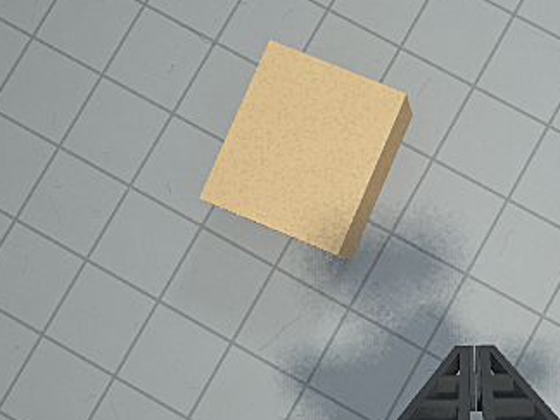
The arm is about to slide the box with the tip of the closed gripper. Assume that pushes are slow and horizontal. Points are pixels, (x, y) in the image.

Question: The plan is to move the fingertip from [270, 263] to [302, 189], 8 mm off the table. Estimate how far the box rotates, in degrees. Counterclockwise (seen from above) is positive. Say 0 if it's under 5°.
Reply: 0
